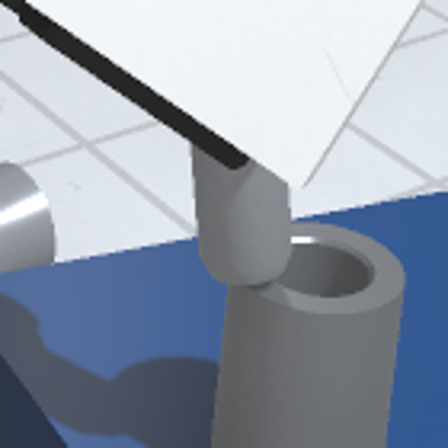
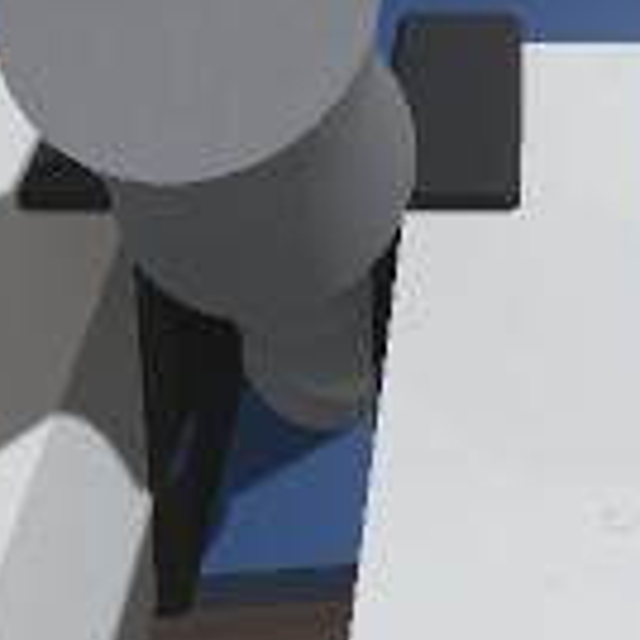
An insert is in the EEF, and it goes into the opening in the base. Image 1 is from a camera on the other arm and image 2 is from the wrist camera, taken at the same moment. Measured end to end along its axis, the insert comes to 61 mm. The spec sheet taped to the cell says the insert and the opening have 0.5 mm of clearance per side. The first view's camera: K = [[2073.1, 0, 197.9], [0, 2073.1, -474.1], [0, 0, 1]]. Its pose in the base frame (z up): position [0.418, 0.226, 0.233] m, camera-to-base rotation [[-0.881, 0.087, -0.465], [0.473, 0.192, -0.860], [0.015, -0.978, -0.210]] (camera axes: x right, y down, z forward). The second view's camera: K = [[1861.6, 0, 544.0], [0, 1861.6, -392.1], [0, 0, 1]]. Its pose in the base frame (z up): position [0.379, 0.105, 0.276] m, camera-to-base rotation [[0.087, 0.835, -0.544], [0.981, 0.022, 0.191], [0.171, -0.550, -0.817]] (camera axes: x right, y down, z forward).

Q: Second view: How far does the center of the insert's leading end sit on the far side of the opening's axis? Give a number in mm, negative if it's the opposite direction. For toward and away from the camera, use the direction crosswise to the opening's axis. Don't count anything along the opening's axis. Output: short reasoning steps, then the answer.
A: The second view: tip at (347, 349), opening at (347, 263)
The first view: tip at (247, 269), opening at (317, 266)
Let g be the gap along the axis, d the offset away from the second view's camera, and s the offset to the right in the second view
s ≈ 1.3 mm
In the second view it looks -4.9 mm out along the axis: 0.34 g + 0.94 d - 0.01 s = -4.9
In the first view it looks -0.9 mm out along the axis: 0.88 g + 0.16 d - 0.46 s = -0.9
Solving: g = 0.6 mm, d = -5.4 mm
Final answer: -5.4
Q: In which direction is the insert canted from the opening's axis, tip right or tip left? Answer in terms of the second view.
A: Right
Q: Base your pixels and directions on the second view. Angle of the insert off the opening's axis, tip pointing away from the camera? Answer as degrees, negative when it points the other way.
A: 8
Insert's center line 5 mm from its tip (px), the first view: (241, 197)
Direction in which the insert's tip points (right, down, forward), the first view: [0.08, 1.00, 0.06]
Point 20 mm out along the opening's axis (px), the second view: (376, 136)
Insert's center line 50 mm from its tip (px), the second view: (233, 92)
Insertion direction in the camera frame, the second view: [-0.16, 0.62, 0.76]
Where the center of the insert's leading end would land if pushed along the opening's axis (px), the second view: (346, 353)
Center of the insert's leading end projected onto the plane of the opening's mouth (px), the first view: (246, 278)
